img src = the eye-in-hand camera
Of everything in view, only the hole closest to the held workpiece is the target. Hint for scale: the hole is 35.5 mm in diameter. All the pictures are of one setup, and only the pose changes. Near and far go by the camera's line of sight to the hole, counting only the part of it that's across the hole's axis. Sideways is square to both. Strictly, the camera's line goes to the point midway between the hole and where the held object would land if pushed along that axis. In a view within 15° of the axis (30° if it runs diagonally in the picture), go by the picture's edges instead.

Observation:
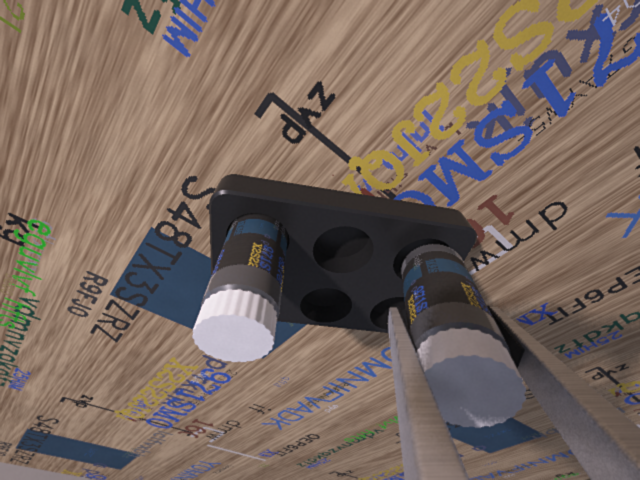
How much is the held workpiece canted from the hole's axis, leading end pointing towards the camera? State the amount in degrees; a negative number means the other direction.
-17

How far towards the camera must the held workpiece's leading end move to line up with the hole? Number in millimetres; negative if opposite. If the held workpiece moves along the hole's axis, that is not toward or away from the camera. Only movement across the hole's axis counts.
-5

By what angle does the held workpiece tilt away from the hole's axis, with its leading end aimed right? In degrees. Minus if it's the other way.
+4

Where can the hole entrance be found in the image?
(422, 262)

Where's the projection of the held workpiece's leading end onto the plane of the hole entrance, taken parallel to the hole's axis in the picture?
(424, 254)

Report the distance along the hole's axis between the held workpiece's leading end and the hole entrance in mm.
13 mm

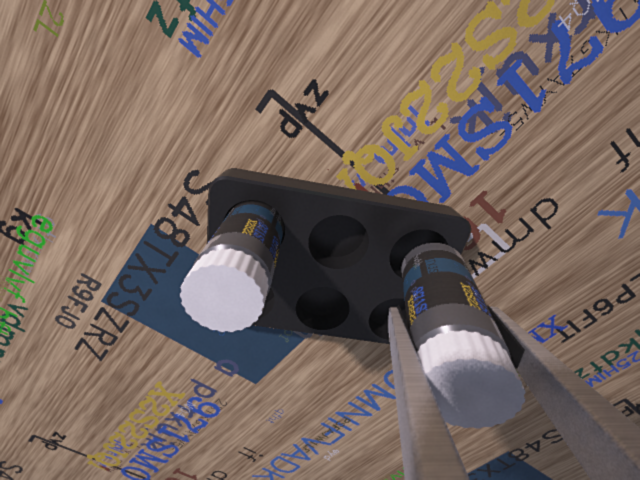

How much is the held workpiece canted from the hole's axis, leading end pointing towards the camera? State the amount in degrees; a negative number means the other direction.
-7

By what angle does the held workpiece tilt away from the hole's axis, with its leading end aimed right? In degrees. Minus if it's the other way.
+9

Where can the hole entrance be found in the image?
(419, 256)

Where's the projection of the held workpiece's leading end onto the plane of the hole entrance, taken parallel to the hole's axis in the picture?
(423, 255)

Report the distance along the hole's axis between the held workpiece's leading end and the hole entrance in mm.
14 mm

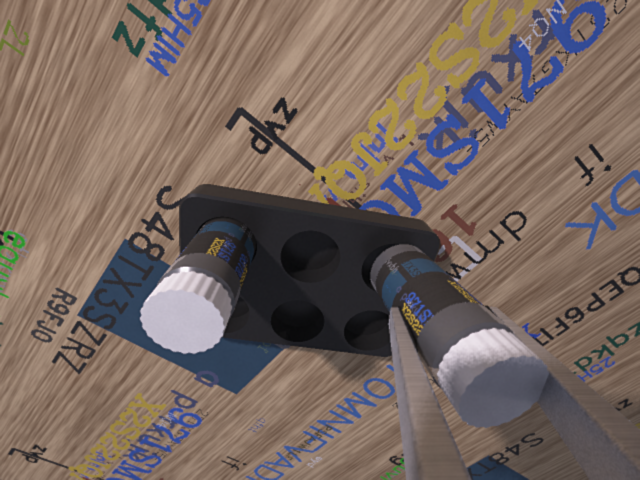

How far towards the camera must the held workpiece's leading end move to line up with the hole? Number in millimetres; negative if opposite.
-7

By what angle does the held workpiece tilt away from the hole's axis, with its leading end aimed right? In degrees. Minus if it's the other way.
-9

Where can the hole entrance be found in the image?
(390, 269)

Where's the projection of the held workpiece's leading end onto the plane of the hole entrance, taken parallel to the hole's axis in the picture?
(391, 258)

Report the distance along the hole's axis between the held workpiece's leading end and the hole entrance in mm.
12 mm

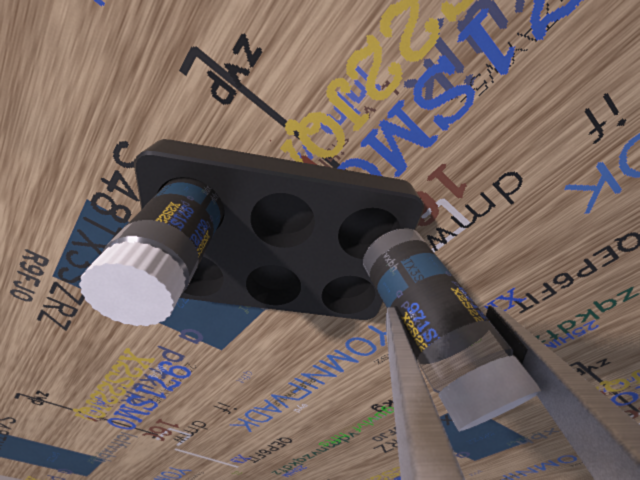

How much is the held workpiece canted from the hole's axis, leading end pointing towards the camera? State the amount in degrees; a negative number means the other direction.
+17

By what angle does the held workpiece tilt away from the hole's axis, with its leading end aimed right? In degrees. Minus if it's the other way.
-13

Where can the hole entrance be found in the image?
(369, 235)

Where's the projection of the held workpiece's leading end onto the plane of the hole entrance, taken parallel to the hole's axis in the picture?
(384, 234)

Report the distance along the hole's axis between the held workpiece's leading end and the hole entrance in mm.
14 mm

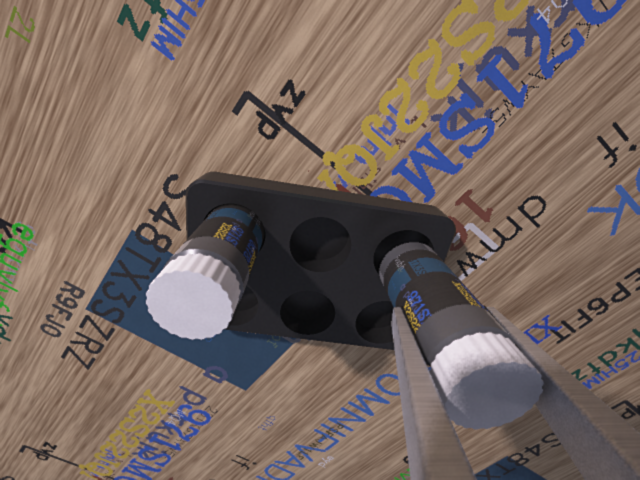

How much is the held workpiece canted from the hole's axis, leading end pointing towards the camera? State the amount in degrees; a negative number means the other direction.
+2

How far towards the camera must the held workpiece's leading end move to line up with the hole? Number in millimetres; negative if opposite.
+1

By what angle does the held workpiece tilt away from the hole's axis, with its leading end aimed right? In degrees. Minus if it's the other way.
-3

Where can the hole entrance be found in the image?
(403, 257)

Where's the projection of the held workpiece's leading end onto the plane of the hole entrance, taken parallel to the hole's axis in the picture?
(403, 259)

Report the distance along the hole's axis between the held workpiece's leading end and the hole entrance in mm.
9 mm

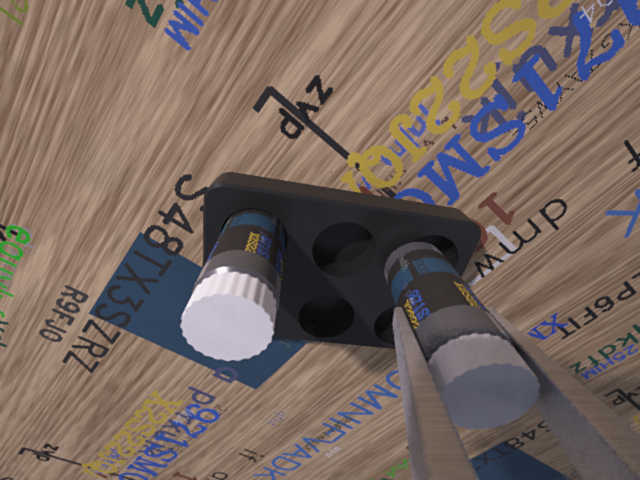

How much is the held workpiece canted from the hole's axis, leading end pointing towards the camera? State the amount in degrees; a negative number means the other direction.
-4

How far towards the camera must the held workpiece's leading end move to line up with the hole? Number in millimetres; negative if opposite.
-6

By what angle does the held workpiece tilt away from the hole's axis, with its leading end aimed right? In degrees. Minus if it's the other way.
0

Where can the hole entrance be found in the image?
(427, 262)

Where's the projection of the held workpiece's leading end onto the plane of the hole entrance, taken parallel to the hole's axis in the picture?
(410, 261)

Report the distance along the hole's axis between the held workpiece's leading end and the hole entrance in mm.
5 mm

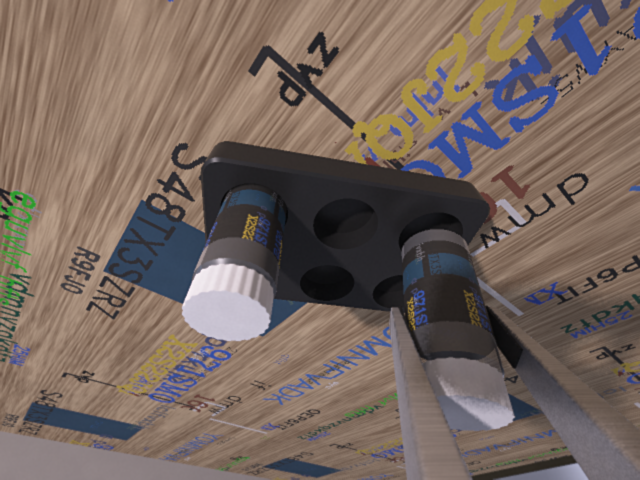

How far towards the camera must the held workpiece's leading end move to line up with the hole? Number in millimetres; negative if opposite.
-2

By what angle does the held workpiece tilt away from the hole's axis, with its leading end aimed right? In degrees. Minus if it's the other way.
+10

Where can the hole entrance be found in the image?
(430, 237)

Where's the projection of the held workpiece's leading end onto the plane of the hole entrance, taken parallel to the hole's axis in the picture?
(427, 236)

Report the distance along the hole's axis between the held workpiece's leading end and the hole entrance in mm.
11 mm

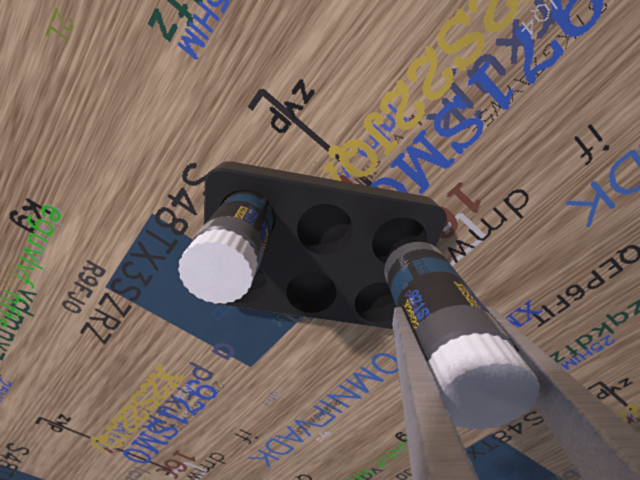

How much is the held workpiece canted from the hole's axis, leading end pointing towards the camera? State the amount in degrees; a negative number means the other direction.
0

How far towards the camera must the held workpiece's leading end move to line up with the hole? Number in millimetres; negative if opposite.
0

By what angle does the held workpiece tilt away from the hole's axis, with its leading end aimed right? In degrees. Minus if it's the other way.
0

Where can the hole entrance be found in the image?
(399, 242)

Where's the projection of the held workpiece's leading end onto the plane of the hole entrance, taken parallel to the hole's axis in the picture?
(399, 242)

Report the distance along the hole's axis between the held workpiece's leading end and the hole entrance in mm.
30 mm
